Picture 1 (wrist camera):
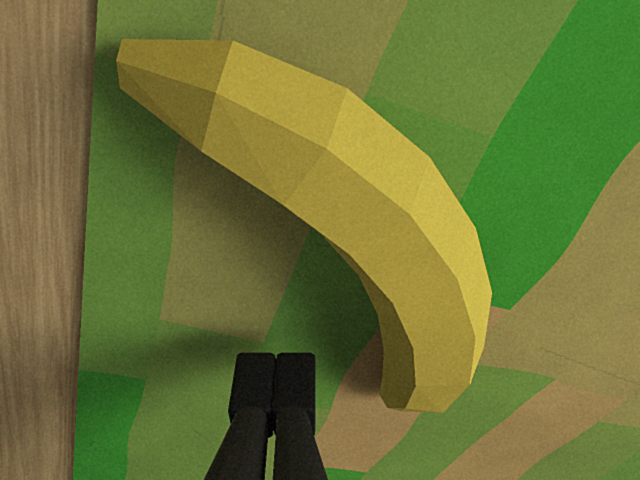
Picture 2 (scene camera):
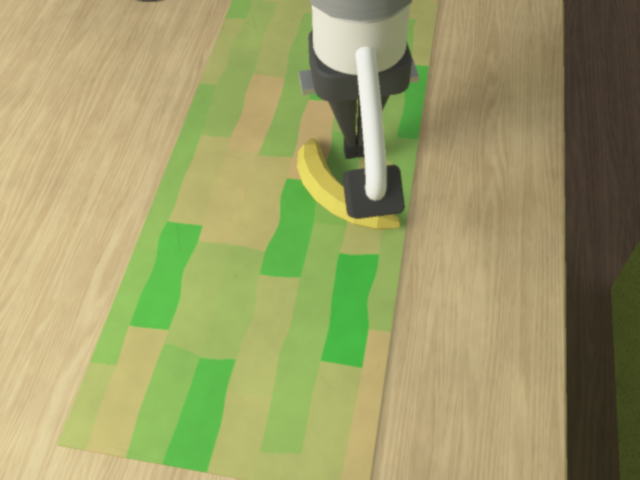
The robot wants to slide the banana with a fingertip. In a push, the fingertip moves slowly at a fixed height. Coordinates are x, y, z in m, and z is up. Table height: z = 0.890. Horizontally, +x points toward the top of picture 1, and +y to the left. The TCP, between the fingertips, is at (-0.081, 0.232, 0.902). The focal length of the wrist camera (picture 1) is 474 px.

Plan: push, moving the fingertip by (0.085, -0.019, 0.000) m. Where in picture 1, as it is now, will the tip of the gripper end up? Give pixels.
(373, 18)

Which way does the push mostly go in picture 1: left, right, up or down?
up

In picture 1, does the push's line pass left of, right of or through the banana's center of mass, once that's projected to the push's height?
Left of it

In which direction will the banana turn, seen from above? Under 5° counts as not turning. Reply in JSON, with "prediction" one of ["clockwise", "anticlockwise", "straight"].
{"prediction": "clockwise"}

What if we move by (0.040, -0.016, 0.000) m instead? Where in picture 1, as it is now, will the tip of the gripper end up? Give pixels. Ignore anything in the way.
(340, 248)
